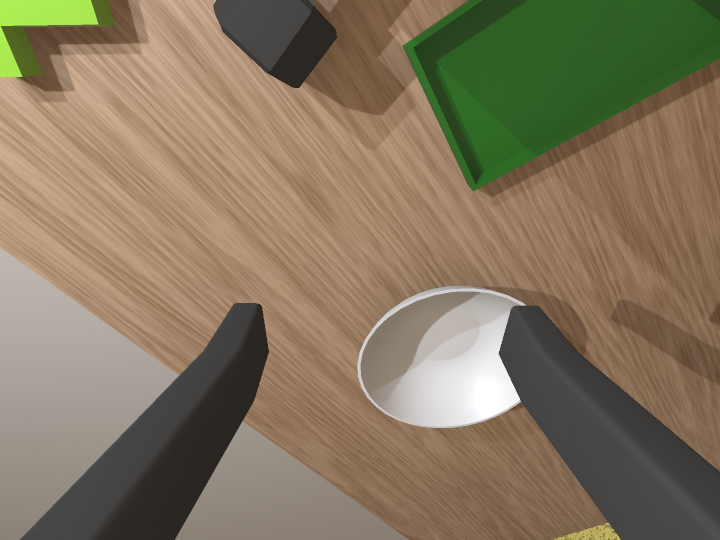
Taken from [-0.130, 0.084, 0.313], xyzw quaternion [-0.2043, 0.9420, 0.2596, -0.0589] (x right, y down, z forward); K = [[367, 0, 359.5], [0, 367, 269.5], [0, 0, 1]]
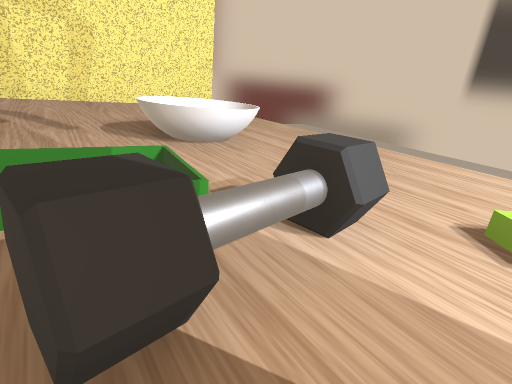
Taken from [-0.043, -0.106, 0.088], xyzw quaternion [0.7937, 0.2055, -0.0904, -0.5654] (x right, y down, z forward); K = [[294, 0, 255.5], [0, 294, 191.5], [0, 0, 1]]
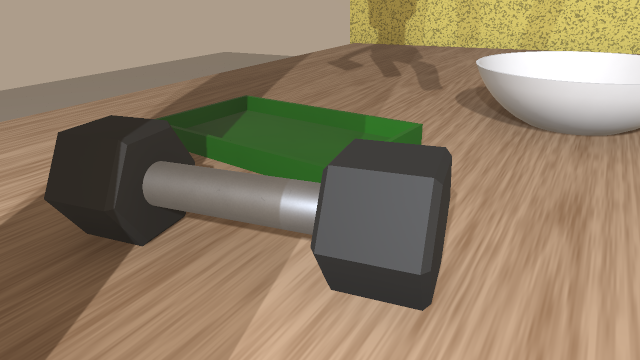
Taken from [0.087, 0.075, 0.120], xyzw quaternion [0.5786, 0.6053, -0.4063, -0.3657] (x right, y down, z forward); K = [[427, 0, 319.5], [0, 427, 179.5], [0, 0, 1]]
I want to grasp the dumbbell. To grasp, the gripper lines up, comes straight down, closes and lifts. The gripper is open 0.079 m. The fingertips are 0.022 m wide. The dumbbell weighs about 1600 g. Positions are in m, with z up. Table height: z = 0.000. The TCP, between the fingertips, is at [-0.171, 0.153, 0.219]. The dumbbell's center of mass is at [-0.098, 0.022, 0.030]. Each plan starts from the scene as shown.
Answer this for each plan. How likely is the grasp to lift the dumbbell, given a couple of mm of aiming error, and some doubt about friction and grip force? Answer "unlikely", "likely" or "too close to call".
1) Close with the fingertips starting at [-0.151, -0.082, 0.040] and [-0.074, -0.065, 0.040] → unlikely
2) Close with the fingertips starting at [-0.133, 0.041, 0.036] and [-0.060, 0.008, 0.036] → unlikely
